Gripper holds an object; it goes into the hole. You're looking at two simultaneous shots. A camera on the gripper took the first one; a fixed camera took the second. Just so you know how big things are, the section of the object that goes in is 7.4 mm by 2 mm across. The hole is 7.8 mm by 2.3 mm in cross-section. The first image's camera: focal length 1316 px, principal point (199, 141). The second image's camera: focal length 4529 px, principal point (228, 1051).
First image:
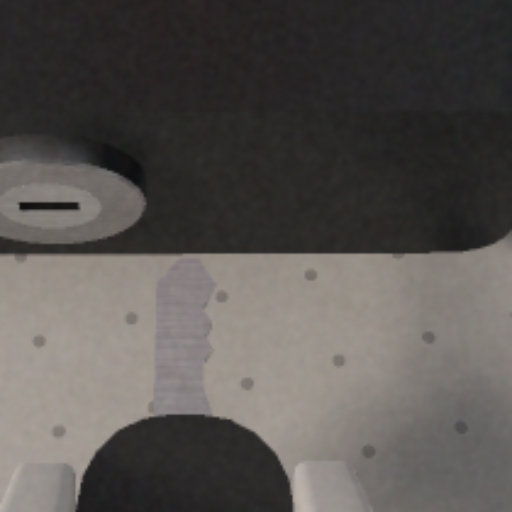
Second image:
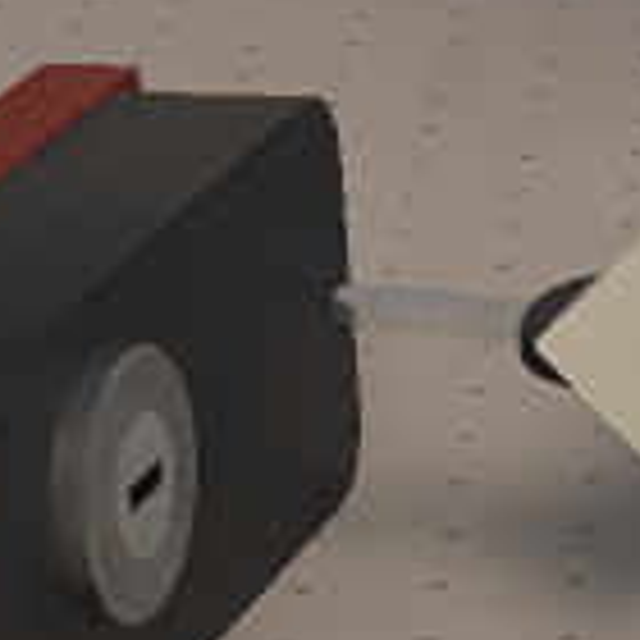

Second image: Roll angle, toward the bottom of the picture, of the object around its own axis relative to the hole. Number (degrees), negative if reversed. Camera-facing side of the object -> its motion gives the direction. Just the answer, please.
0
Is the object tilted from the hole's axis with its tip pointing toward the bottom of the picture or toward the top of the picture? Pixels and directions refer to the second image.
up
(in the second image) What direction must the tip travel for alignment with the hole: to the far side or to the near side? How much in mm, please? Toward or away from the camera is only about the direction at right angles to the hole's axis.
13 mm to the near side
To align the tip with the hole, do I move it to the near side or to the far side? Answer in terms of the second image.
near side
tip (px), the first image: (188, 261)
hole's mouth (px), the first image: (49, 206)
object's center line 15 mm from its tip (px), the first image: (187, 386)
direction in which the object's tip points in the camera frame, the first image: [0.01, -0.90, 0.43]
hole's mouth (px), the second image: (145, 485)
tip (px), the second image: (337, 301)
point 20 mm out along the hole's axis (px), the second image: (355, 498)
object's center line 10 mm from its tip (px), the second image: (441, 311)
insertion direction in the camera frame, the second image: [-0.93, -0.10, 0.36]
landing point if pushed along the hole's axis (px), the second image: (207, 295)
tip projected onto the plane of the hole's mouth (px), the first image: (188, 165)
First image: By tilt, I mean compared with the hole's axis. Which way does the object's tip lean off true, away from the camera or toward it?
Toward
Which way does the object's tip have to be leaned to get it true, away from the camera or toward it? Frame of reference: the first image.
Away
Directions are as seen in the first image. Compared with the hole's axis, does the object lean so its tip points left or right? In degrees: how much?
1° right
